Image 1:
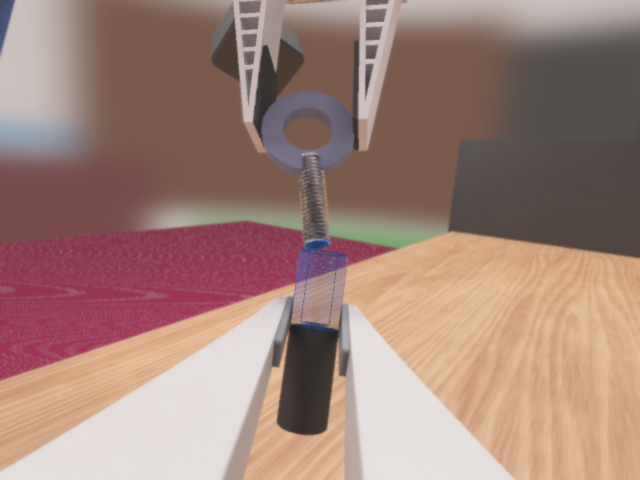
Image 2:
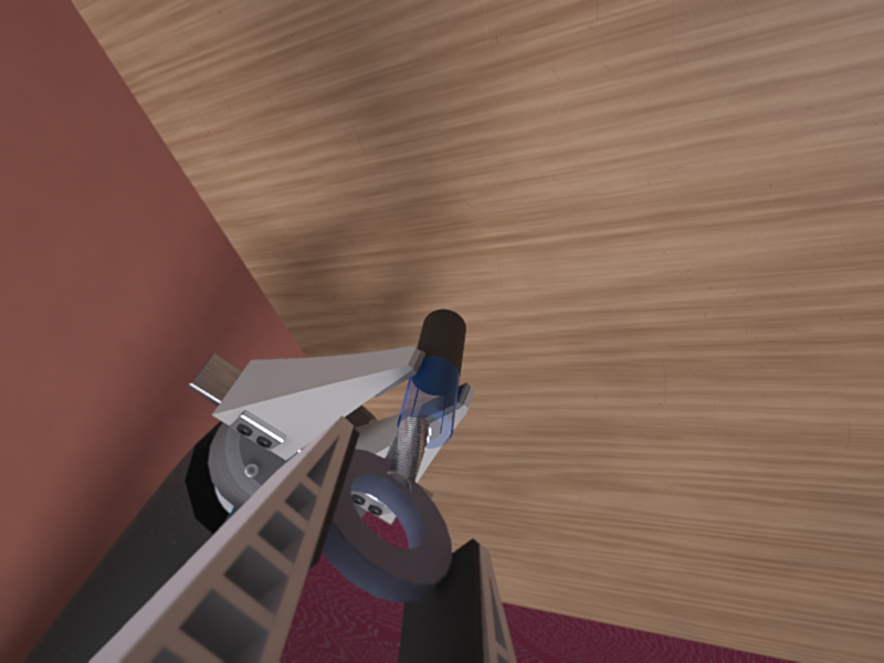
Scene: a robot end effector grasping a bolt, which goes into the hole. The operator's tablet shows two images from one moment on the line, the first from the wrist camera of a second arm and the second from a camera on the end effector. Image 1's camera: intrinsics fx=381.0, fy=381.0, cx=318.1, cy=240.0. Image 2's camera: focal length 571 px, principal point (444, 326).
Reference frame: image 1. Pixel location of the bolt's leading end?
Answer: (317, 245)
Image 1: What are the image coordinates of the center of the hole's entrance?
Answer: (324, 253)
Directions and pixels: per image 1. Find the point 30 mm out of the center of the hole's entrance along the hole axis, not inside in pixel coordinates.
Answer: (336, 153)
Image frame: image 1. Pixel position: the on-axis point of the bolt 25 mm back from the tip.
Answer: (311, 169)
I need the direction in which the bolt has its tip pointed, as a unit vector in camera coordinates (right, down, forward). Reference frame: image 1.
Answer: [0.07, 0.93, -0.35]
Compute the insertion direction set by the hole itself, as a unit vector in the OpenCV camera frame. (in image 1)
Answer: [-0.13, 0.98, -0.13]
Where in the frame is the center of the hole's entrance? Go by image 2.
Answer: (425, 427)
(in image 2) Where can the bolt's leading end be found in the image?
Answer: (414, 429)
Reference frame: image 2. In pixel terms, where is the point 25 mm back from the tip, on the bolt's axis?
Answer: (395, 480)
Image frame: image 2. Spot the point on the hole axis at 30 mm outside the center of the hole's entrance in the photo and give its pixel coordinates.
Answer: (406, 526)
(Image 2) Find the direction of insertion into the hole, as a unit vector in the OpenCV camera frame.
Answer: [0.10, -0.52, 0.85]
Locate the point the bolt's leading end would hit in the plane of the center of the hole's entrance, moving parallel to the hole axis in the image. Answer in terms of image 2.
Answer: (416, 424)
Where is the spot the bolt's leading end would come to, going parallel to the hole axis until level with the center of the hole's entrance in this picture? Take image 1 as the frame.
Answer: (316, 251)
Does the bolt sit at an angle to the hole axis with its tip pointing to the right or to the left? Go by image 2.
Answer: right
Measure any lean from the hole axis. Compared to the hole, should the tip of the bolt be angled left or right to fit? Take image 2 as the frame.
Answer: Left.
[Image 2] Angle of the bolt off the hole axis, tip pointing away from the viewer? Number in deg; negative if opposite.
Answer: +17
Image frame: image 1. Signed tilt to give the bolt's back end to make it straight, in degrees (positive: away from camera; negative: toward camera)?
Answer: -14°
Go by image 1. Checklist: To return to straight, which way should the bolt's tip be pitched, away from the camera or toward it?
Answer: The tip should be pitched 14° away from the camera.
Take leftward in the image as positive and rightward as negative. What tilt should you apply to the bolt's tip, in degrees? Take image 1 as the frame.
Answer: 11°
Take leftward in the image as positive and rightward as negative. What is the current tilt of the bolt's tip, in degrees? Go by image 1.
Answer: -11°
